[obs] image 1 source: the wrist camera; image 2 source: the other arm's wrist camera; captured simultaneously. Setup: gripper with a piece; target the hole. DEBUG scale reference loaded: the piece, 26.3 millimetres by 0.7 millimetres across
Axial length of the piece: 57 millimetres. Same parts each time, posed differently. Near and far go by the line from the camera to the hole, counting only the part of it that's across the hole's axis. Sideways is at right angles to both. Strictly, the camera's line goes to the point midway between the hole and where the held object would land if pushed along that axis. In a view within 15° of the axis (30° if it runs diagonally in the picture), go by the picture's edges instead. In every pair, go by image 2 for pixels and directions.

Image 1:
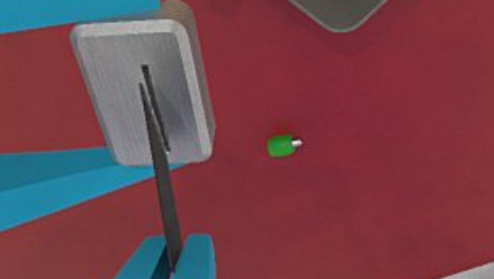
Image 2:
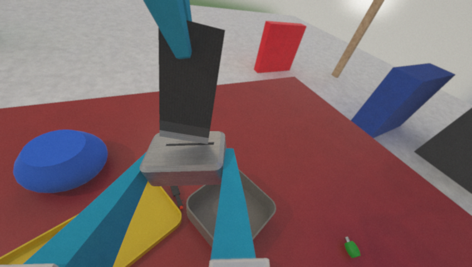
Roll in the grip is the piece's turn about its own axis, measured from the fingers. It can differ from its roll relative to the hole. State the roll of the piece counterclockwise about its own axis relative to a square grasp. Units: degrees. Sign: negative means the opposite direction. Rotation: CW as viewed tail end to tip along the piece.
-2.8
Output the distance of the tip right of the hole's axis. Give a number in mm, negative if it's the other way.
-2.1
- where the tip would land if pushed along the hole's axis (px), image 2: [185, 144]

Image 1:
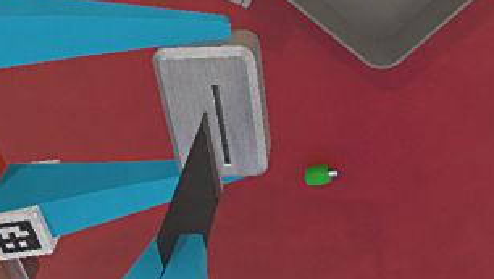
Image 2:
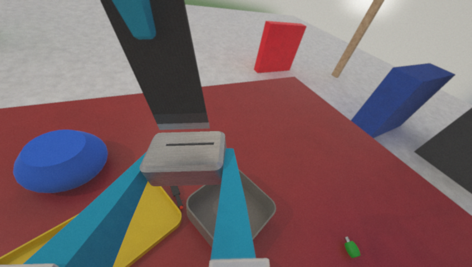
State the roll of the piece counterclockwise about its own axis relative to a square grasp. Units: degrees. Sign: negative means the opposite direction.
0.0
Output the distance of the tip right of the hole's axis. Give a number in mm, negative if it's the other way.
0.0
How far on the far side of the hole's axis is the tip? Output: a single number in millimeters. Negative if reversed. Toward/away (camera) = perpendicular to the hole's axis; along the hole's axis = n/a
0.0
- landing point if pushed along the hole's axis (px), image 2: [189, 144]

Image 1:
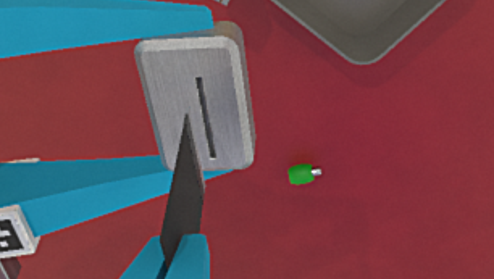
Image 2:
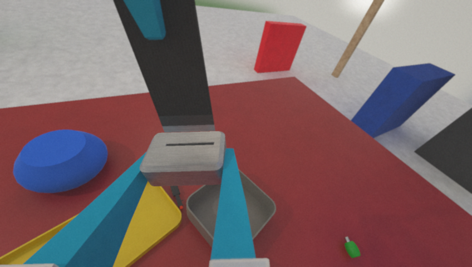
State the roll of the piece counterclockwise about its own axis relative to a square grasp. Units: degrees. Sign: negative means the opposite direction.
0.0
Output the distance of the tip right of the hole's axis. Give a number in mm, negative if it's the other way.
2.1
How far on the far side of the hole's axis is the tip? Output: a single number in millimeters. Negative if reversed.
-2.7
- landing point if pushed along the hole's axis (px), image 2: [194, 146]

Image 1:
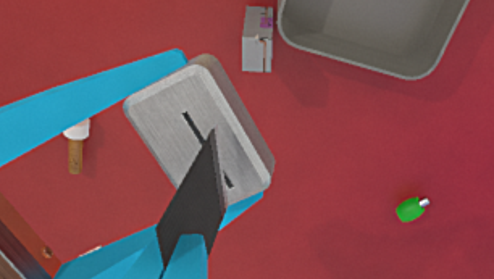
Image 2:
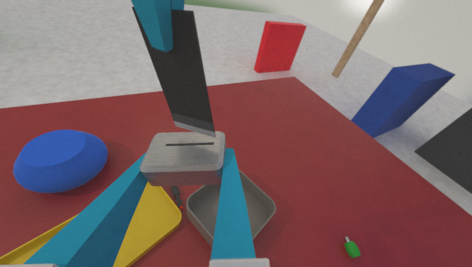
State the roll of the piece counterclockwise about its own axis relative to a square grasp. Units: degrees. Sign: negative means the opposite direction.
-0.1
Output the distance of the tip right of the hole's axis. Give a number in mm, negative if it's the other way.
4.8
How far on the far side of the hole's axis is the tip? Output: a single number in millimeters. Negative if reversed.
2.2
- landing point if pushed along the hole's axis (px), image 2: [197, 139]

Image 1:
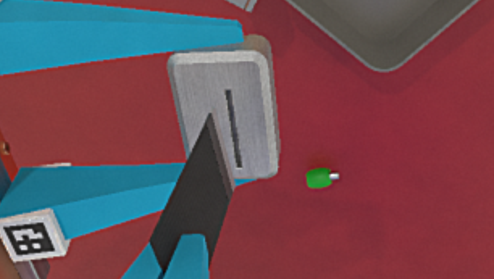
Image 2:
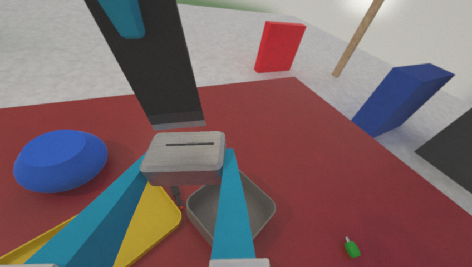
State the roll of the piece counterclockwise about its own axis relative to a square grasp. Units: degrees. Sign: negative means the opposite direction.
4.9
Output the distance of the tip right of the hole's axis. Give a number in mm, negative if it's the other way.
-1.9
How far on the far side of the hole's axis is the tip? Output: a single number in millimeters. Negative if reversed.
0.0
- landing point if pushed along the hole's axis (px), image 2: [186, 145]
